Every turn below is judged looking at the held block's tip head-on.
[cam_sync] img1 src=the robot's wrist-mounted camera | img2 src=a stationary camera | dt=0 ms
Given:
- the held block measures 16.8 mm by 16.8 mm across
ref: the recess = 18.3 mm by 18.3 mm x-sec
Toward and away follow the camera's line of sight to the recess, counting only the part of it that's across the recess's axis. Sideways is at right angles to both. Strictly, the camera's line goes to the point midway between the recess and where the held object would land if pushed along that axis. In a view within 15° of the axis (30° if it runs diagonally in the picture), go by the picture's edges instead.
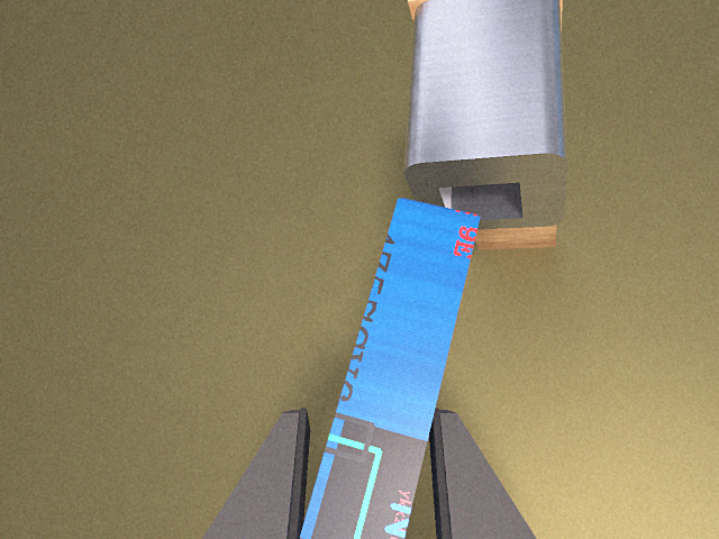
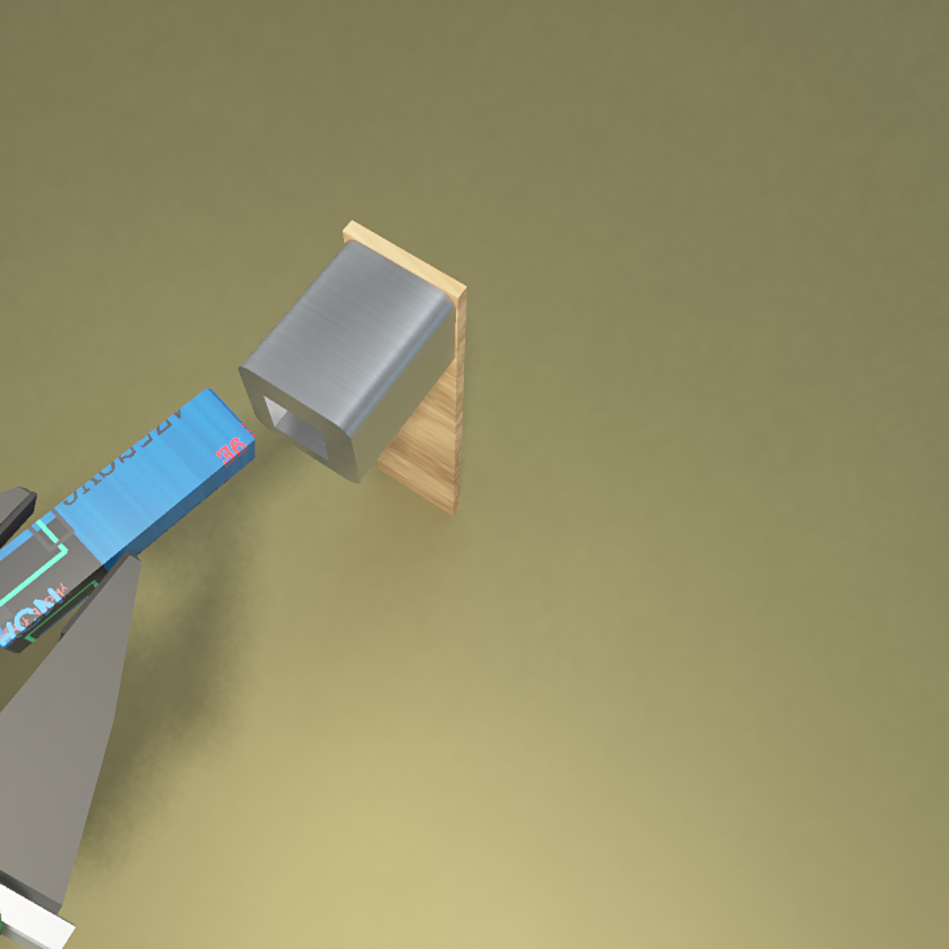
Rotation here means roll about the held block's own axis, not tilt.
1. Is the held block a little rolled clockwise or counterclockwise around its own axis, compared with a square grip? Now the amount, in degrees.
3° clockwise
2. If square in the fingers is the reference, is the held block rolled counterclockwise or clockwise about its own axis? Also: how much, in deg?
3° clockwise
